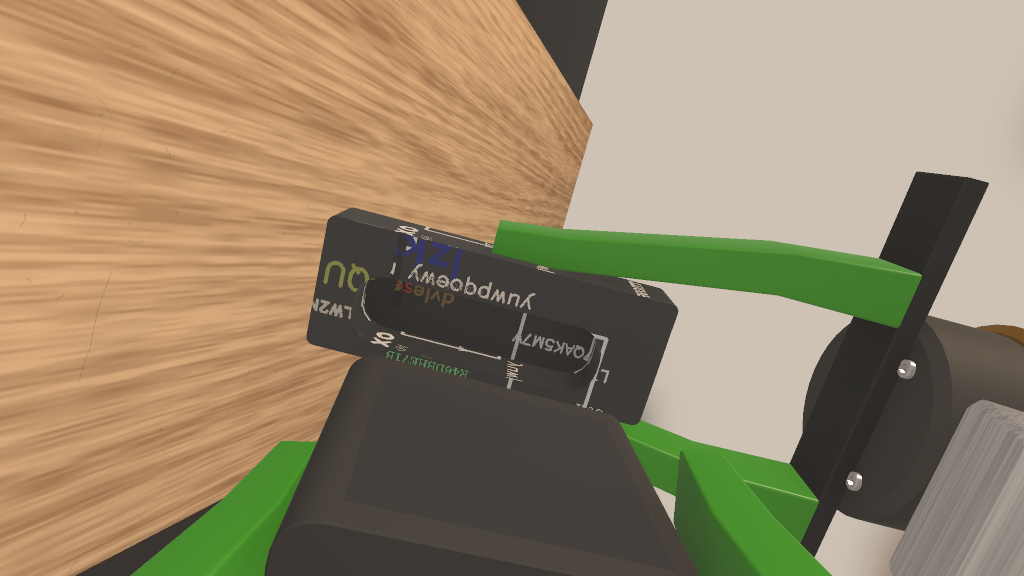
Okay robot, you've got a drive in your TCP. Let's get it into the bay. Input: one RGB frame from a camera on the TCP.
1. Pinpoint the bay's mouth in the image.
(476, 335)
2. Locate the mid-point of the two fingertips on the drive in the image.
(498, 483)
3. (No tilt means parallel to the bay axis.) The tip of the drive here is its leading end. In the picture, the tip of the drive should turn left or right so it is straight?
right
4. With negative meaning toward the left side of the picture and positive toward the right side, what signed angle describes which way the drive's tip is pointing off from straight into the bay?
-6°
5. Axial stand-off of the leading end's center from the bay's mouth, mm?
30 mm
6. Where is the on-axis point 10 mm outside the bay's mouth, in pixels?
(473, 349)
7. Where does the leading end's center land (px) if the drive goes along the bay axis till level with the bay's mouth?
(494, 361)
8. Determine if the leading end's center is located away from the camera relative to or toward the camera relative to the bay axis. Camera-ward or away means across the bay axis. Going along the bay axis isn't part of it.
Away
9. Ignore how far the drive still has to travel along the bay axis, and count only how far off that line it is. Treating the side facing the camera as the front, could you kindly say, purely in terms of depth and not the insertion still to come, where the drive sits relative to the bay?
Behind it
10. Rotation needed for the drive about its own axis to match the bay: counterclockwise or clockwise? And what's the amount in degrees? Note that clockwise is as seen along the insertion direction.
Counterclockwise, 3°
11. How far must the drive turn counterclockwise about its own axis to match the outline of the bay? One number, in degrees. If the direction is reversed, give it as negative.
3
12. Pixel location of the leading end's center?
(487, 413)
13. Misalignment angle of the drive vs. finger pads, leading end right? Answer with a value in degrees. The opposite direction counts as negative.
-6
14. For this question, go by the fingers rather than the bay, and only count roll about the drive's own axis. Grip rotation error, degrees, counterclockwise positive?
-17°
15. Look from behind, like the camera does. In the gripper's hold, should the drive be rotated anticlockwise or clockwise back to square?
It should be rotated anticlockwise by 17 degrees.
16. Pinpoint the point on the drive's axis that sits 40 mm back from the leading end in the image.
(498, 536)
